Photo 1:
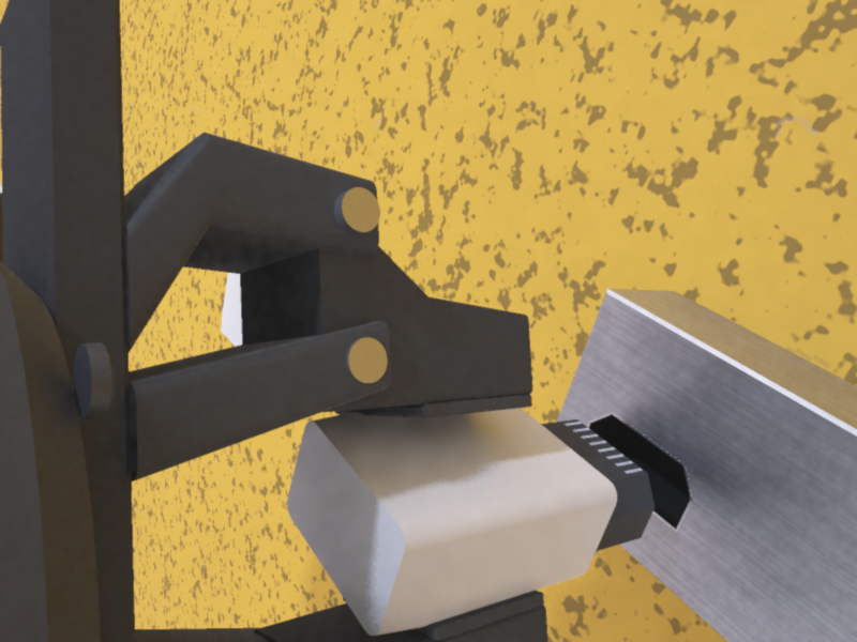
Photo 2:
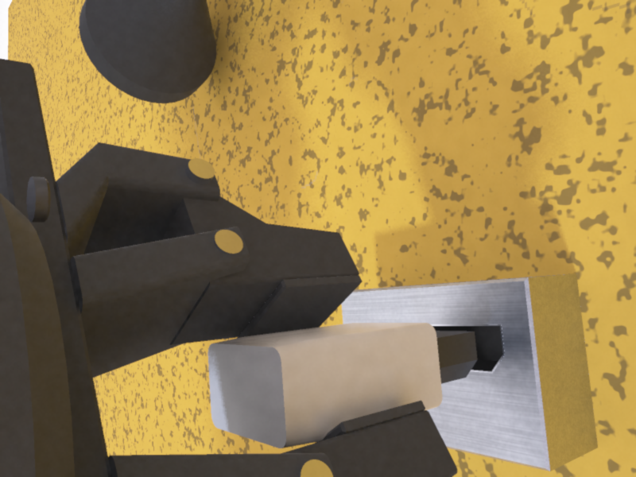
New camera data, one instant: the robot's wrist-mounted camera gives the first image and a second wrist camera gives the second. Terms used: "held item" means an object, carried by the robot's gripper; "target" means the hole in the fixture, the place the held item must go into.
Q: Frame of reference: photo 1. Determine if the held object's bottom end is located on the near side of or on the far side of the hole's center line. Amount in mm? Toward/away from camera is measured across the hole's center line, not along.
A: 0 mm
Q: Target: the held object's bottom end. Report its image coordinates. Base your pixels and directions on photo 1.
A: [601, 469]
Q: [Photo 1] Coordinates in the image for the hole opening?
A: [635, 463]
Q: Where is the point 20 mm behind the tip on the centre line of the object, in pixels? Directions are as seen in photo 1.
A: [503, 489]
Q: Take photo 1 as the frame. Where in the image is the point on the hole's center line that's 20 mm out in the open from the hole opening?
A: [546, 481]
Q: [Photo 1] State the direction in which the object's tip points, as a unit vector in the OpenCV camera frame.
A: [0.79, 0.00, 0.61]
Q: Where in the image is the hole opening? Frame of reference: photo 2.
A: [460, 347]
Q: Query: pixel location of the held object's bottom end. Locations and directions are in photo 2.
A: [436, 352]
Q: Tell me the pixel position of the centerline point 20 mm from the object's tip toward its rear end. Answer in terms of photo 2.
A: [363, 366]
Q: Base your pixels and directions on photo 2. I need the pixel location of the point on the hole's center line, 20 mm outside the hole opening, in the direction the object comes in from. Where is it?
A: [394, 360]
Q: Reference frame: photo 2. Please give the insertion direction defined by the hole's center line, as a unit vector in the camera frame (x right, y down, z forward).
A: [0.79, 0.00, 0.61]
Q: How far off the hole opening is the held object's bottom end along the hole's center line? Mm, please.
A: 8 mm
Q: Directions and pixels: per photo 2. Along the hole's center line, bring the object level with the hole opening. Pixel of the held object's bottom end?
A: [461, 347]
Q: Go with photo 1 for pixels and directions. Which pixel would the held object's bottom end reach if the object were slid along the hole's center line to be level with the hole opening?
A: [634, 463]
